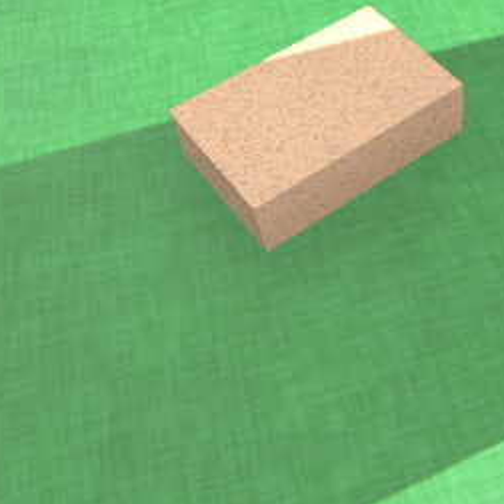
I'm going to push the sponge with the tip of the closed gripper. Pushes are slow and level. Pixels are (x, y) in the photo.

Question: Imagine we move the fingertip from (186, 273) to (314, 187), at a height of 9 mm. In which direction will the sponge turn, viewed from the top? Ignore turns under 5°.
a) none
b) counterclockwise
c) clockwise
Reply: b
